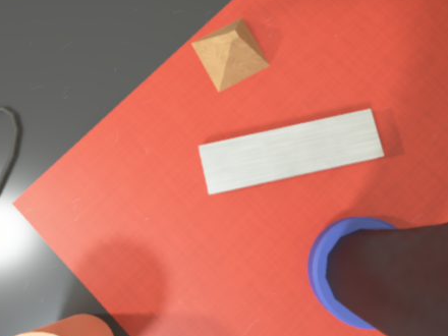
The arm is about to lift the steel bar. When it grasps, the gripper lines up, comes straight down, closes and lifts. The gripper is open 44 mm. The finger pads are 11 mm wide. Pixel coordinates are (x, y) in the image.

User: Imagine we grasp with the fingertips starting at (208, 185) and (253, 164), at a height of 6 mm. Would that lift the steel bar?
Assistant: No
